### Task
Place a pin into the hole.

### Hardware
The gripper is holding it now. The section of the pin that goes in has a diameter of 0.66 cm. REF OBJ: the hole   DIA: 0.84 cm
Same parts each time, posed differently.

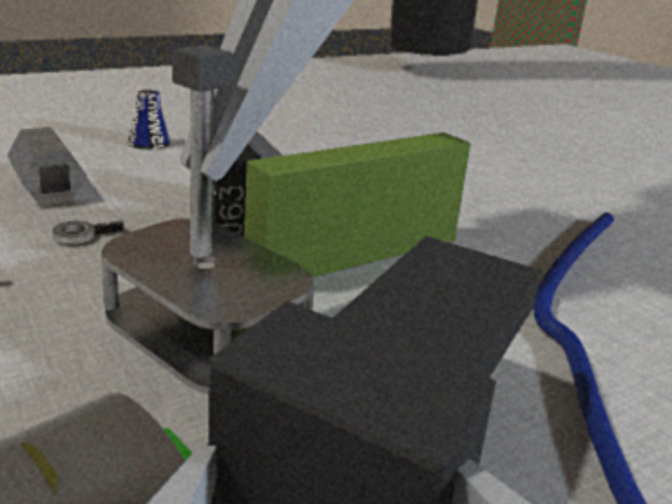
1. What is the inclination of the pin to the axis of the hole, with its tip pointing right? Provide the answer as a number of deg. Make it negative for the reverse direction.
+0.1

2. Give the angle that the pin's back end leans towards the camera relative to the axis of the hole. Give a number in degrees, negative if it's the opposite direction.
-0.1

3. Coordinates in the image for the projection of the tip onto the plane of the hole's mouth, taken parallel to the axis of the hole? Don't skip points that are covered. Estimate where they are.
[200, 263]

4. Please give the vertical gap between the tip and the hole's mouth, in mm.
4

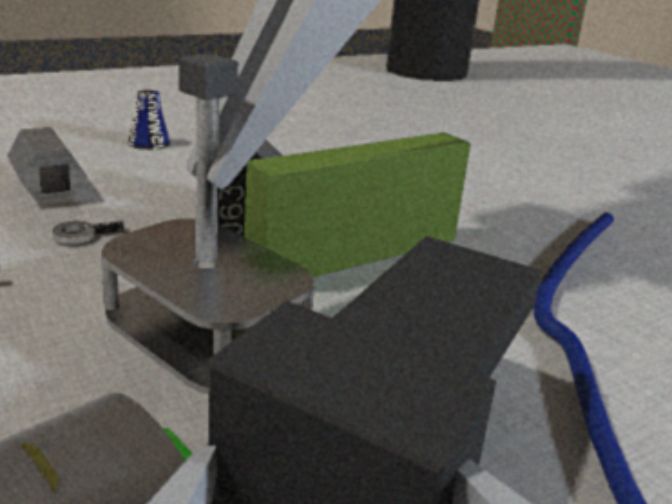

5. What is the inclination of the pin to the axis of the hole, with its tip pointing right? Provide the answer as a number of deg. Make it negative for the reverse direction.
0.0

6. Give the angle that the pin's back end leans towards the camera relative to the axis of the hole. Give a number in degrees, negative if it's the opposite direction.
0.0

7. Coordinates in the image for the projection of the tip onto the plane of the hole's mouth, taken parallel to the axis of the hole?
[205, 262]

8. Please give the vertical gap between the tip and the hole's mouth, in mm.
1
